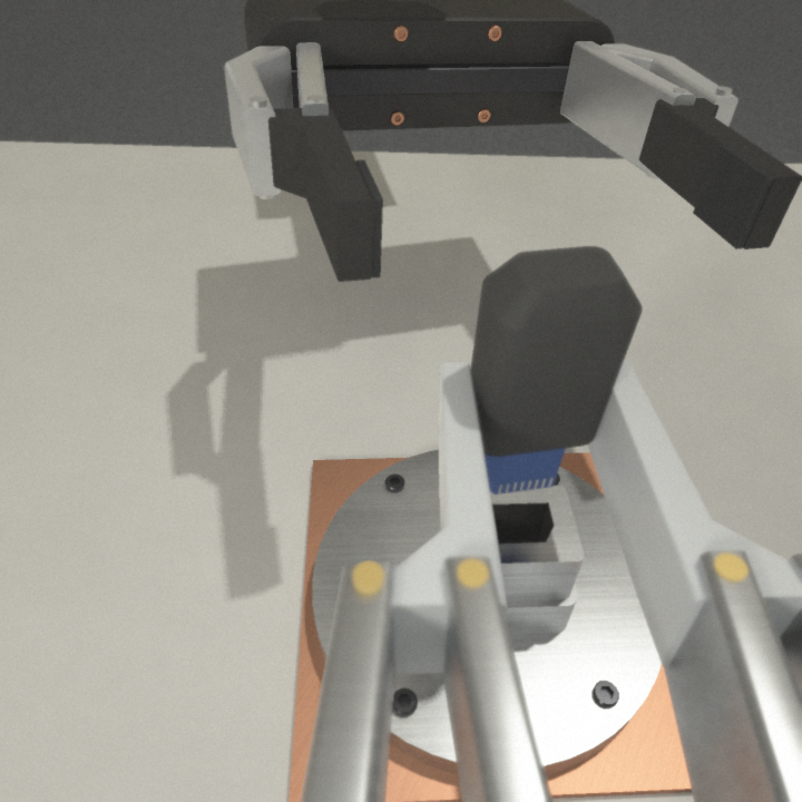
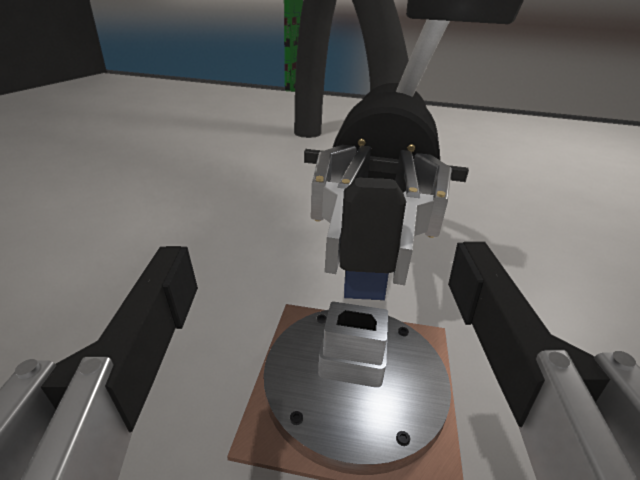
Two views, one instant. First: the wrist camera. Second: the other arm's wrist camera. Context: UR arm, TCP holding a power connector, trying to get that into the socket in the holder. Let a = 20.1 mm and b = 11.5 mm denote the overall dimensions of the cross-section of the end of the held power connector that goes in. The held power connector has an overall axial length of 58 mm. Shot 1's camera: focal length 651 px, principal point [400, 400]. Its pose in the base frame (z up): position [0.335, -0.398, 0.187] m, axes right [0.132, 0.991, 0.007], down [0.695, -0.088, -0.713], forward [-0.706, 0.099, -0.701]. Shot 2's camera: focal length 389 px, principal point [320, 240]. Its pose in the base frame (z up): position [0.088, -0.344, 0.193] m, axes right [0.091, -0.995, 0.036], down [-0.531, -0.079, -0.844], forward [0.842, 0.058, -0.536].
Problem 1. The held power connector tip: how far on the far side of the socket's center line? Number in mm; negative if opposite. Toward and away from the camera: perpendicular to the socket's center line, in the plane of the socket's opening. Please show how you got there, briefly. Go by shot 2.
Shot 2: bottom at [363, 292], socket at [357, 319]
Shot 1: bottom at [516, 471], socket at [513, 523]
Let g be the gap along the axis, d the offset away from shot 2's camera, and s the offset to the right in shot 2
s ≈ 1.6 mm
In shot 2 it looks 13.8 mm out along the axis: 0.73 g + 0.69 d = 13.8
In shot 1 it looks 11.9 mm out along the axis: 0.59 g - 0.76 d - 0.28 s = 11.9
Solving: g = 19.8 mm, d = -0.9 mm
=> -0.9
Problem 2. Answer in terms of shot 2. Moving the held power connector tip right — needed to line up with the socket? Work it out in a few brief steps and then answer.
Bottom at [363, 292], socket at [357, 319]
Gap along the axis ≈ 19.9 mm
Pushed straight in, it lands at [360, 321]
Its miss has a component of 3.1 px right
Scale that way ≈ 1.9 px/mm
Offset = 3.1 / 1.9 = 1.6 mm
=> No
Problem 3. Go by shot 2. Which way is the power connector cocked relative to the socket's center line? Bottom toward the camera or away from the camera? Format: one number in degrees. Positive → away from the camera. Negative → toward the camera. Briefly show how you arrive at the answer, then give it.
If it were straight, the power connector would be seen about 51° from end-on
It's seen about 53° from end-on
Its rear end leans 53 - 51 = 2° away from the camera, so its bottom points toward the camera
=> -2
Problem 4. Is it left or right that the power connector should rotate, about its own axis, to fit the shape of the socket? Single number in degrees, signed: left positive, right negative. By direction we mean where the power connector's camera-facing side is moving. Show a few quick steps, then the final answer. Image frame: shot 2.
Across its bottom, its midline runs from [343, 291] to [383, 293]
Matched to the socket, that would run from [343, 289] to [383, 295]
So it's rolled about 8° right
=> +8
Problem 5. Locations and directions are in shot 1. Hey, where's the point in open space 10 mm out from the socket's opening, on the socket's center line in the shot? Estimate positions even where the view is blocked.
[518, 499]
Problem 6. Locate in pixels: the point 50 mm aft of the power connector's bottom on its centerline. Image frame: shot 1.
[558, 305]
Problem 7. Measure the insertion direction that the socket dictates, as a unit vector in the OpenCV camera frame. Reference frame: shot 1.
[-0.01, 0.71, 0.70]
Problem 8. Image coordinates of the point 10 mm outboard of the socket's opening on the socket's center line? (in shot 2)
[358, 305]
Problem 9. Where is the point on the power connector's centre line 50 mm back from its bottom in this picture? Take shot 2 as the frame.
[373, 201]
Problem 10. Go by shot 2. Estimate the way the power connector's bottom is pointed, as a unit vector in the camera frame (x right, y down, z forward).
[-0.03, 0.87, 0.49]
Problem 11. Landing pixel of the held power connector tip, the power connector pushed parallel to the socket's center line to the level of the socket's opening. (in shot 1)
[506, 520]
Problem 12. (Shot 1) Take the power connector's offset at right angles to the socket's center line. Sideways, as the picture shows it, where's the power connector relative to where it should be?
Too far left
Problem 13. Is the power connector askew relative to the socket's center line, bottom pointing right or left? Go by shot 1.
Left
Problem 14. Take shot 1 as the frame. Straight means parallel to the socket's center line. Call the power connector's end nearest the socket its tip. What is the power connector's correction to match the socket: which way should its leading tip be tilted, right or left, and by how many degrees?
Right, 2 degrees
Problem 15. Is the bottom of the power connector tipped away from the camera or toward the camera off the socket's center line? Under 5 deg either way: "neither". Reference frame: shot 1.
neither
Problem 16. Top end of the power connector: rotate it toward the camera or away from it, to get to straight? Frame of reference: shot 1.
Away
